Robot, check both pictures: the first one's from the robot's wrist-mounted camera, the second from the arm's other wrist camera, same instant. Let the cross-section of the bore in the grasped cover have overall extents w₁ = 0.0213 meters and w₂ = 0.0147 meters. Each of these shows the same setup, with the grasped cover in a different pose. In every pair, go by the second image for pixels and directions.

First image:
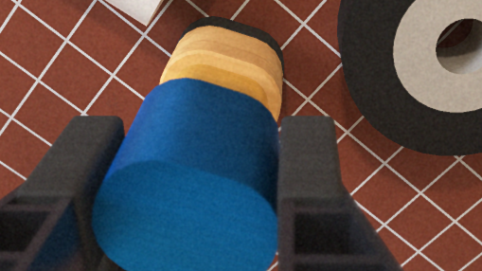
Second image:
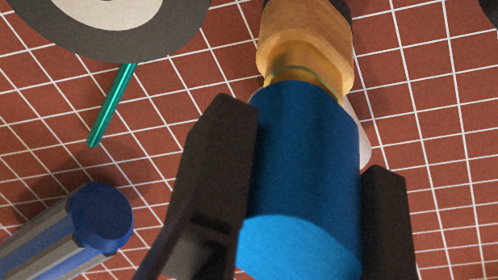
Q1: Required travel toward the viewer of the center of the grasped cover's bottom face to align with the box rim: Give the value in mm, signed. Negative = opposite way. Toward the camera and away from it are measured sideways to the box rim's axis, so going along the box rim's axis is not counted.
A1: 0

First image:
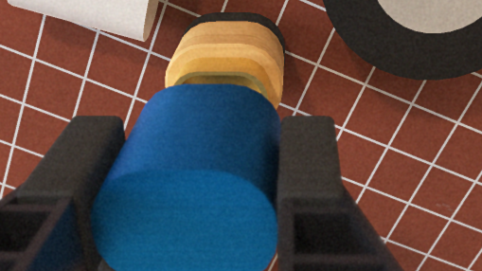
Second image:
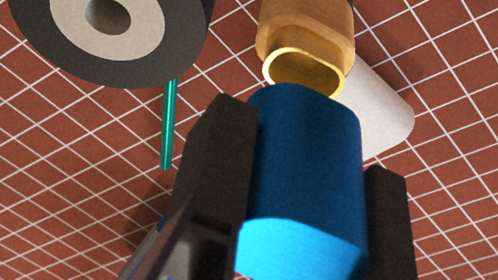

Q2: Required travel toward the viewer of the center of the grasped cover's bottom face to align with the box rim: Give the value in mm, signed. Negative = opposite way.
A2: 0

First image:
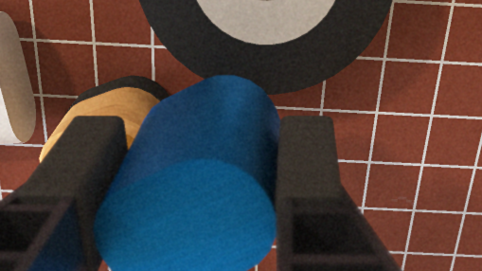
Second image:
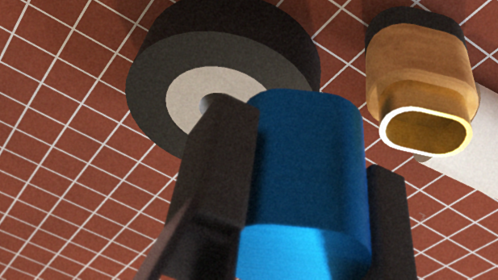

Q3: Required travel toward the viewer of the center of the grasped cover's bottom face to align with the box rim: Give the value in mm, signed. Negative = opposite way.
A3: -5
